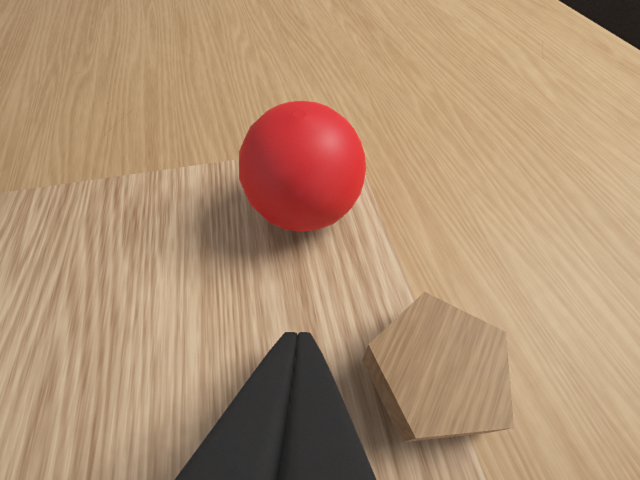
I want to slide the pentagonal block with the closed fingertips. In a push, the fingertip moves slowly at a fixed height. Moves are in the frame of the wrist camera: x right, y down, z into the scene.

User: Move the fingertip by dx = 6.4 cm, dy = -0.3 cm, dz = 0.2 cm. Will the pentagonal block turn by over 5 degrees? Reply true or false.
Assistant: true
